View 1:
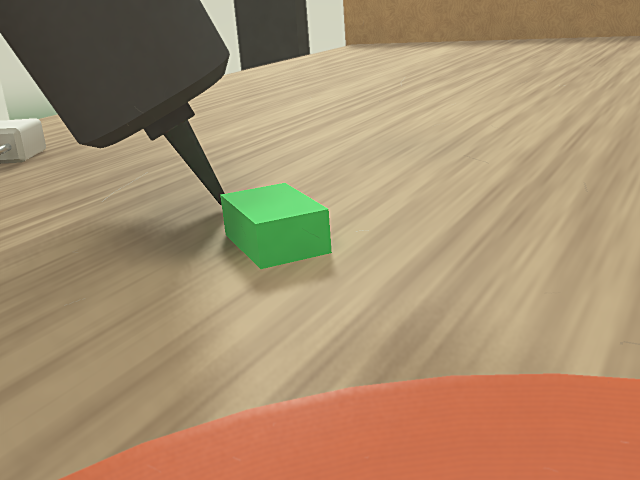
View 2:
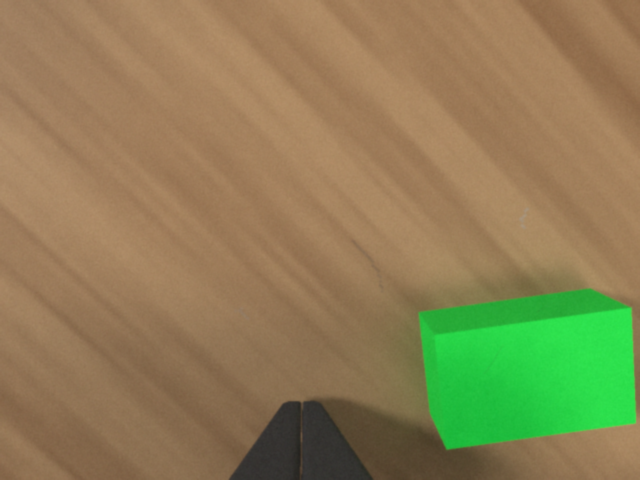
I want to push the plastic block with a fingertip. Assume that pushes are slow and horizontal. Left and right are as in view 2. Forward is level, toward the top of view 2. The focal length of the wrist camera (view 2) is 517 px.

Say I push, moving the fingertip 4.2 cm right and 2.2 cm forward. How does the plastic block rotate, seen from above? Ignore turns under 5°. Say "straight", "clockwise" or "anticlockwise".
clockwise
